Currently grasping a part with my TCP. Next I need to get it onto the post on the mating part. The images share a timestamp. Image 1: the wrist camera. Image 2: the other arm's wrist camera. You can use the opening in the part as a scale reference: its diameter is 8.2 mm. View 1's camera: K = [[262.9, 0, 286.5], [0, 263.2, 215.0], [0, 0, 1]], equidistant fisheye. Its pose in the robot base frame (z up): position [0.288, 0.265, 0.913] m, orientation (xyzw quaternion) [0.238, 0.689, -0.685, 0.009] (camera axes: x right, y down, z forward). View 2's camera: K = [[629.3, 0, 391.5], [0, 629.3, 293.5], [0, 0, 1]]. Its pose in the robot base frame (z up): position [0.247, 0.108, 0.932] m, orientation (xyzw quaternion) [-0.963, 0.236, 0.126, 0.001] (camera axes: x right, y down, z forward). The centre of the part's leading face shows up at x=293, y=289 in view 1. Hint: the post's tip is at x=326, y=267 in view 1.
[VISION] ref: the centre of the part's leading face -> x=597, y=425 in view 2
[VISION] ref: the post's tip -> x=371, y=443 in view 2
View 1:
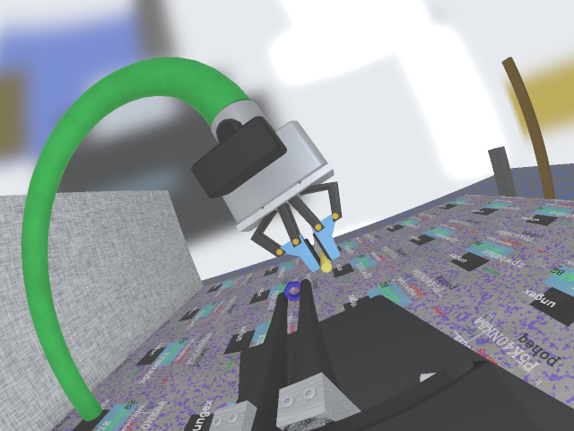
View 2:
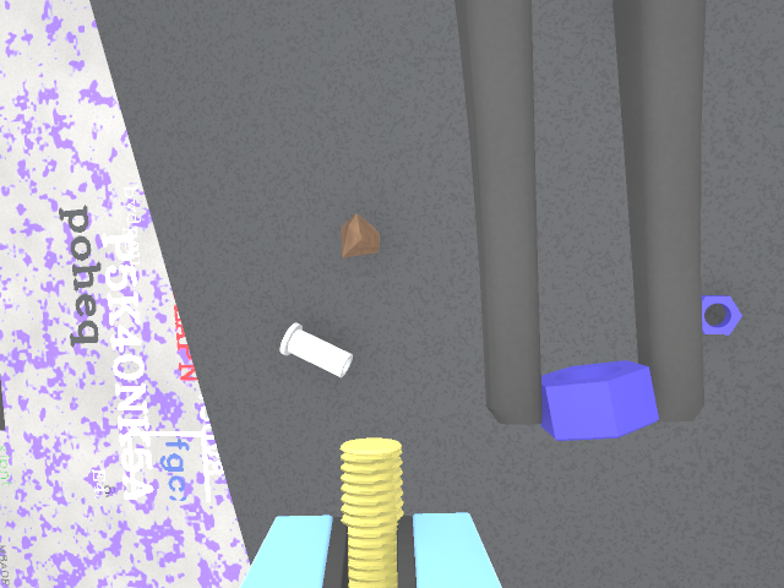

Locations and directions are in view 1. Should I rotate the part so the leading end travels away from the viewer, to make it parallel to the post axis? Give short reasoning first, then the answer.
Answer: If it were straight, the part would be seen about 26° from end-on
It's seen about 20° from end-on
Its tail end leans 26 - 20 = 6° toward the viewer, so its leading end points away from the viewer
Answer: No
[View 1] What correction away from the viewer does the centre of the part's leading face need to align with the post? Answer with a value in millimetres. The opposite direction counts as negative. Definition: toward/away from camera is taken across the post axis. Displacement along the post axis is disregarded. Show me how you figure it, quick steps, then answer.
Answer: View 1: leading end at x=293, y=289, post at x=326, y=267
View 2: leading end at x=597, y=425, post at x=371, y=443
Let g be the gap along the axis, d the offset away from view 1's camera, and s the offset to the right in view 1
s ≈ -24.1 mm
In view 1 it looks 11.4 mm out along the axis: 0.37 g + 0.92 d + 0.16 s = 11.4
In view 2 it looks 1.5 mm out along the axis: 0.98 g + 0.17 d + 0.12 s = 1.5
Solving: g = 1.7 mm, d = 15.9 mm
Answer: -15.9
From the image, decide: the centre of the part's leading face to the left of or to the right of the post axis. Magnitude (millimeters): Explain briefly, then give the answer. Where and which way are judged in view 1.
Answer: Leading end at x=293, y=289, post at x=326, y=267
Gap along the axis ≈ 1.6 mm
Pushed straight on, it lands at x=293, y=288
Its miss has a component of 33.1 px to the left
Scale that way ≈ 1.37 px/mm
Offset = 33.1 / 1.37 = 24.2 mm
Answer: Left, 24.2 mm
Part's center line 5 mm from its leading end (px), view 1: x=294, y=291
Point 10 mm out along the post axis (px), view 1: x=327, y=273
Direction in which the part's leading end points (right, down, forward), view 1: [-0.05, -0.06, 1.00]
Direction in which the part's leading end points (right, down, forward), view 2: [0.19, 0.98, 0.00]
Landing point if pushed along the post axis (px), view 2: x=598, y=438
